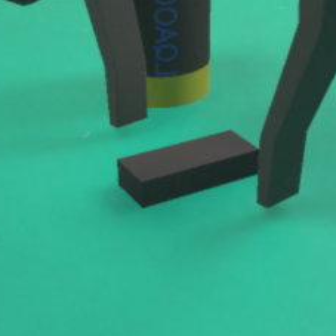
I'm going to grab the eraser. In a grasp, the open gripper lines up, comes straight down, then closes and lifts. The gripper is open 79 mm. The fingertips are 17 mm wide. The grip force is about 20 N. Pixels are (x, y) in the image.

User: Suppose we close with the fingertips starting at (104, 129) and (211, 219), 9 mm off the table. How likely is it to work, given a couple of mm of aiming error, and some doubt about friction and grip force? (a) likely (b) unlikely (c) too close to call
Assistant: c
